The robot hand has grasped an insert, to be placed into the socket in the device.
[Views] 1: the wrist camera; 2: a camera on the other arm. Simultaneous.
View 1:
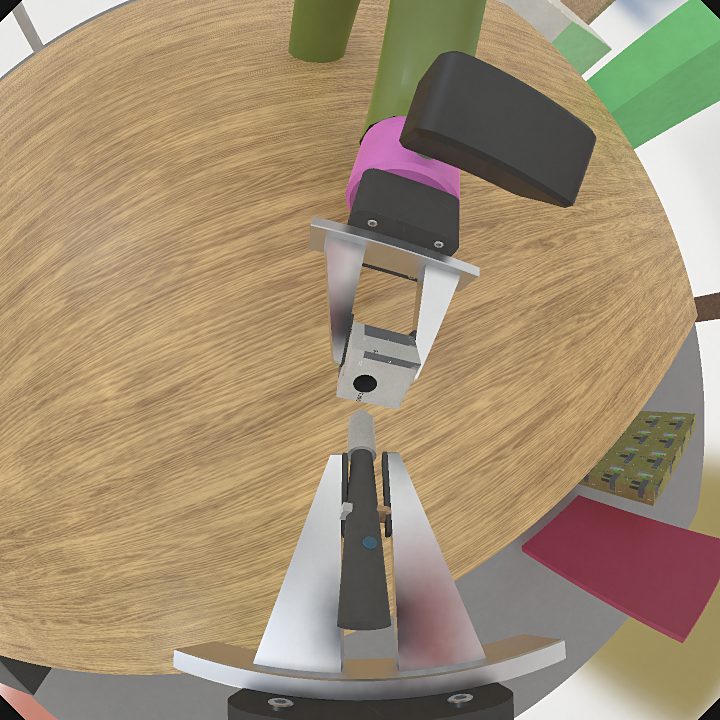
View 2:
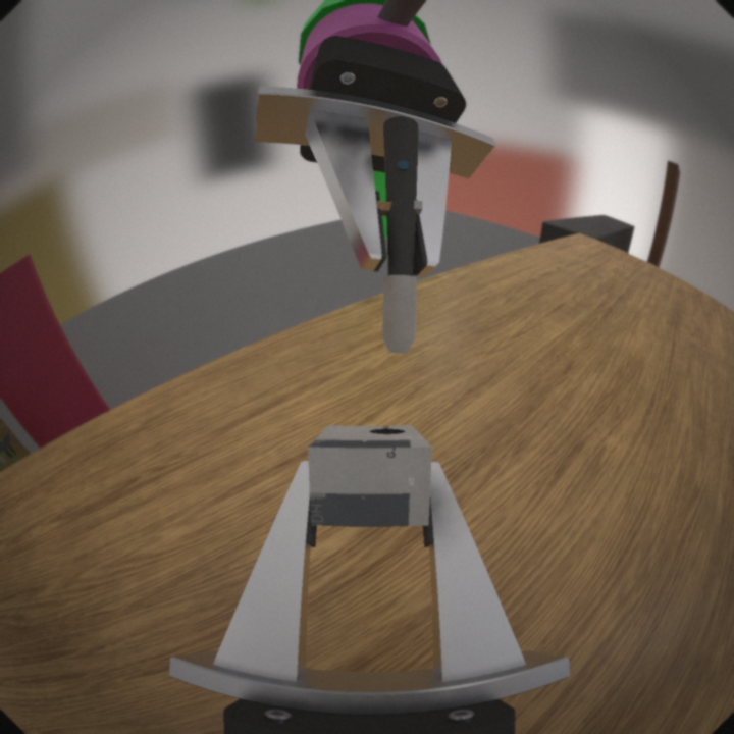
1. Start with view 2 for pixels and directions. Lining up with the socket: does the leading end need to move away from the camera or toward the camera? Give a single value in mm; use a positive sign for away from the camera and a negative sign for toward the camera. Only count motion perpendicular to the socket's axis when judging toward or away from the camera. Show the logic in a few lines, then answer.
View 2: leading end at (398, 352), socket at (387, 431)
View 1: leading end at (361, 415), socket at (365, 383)
Let g be the gap along the axis, d the offset away from view 2's camera, and s the offset to the right in view 2
s ≈ 3.0 mm
In view 2 it looks 21.0 mm out along the axis: 0.99 g + 0.16 d = 21.0
In view 1 it looks 11.2 mm out along the axis: 0.66 g + 0.7 d - 0.27 s = 11.2
Solving: g = 21.8 mm, d = -3.4 mm
So: 3.4
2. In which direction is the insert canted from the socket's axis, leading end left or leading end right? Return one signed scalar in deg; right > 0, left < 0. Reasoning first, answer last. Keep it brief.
Leading end at (398, 352)
50 mm back along its center line: (401, 181)
If it were straight, that would be at (394, 192)
The difference has a component of 6.6 px right
At about 3.34 px/mm, that's 6.6 / 3.34 = 2.0 mm
Its tail end leans asin(2.0 / 50) = 2° that way, so its leading end points left
So: -2
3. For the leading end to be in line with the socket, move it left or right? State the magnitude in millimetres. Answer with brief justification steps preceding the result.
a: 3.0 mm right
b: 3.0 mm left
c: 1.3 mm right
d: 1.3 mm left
Leading end at (398, 352), socket at (387, 431)
Gap along the axis ≈ 21.9 mm
Pushed straight in, it lands at (398, 433)
Its miss has a component of 11.0 px right
Scale that way ≈ 3.62 px/mm
Offset = 11.0 / 3.62 = 3.0 mm
So: b
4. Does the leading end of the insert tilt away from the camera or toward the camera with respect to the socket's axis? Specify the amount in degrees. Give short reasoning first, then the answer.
If it were straight, the insert would be seen about 95° from end-on
It's seen about 88° from end-on
Its tail end leans 95 - 88 = 7° toward the camera, so its leading end points away from the camera
So: Away, 7°
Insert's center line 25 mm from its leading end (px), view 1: (361, 468)
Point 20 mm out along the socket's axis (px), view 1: (365, 419)
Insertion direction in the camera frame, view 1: [0.00, -0.60, 0.80]
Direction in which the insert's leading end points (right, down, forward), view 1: [-0.01, -0.48, 0.88]
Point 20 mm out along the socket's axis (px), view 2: (387, 360)
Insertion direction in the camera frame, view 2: [0.00, 1.00, -0.05]
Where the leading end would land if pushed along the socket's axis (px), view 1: (361, 375)
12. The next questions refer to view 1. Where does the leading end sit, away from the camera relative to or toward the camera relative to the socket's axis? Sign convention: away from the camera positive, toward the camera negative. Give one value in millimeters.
-4.4
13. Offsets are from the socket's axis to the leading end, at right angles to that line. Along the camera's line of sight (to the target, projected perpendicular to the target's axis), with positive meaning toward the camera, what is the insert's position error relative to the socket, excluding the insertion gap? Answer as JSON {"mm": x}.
{"mm": 4.4}
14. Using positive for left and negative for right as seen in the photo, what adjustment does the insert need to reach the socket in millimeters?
-1.6 mm
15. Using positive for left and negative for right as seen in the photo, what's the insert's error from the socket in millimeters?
+1.6 mm
